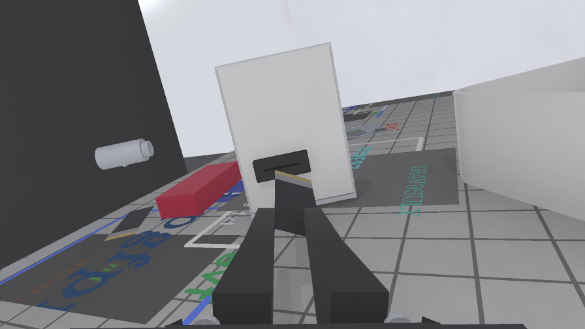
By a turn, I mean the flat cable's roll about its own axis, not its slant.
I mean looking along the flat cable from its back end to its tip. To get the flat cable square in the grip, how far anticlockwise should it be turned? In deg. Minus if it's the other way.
16.6
